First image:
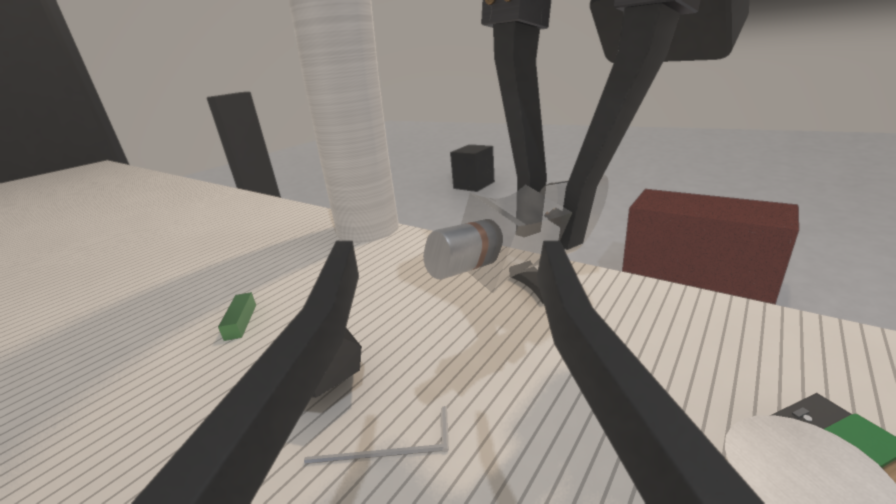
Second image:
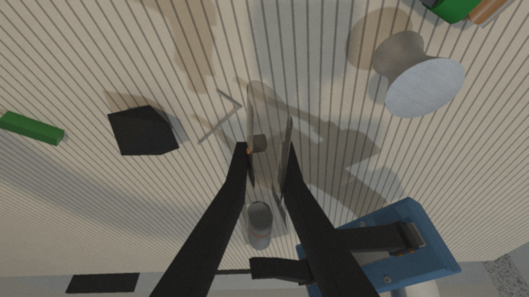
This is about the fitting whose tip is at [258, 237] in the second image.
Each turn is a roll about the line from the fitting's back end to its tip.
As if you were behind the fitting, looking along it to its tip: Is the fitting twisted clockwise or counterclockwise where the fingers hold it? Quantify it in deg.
counterclockwise, 16.6°

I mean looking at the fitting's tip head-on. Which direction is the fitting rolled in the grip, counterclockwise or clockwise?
clockwise

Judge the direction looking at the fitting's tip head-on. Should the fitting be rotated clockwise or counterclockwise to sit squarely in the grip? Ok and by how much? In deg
counterclockwise, 16.6°

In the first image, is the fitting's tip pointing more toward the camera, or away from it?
toward

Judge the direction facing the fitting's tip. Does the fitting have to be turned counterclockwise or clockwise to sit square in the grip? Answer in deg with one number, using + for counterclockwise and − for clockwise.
16.6
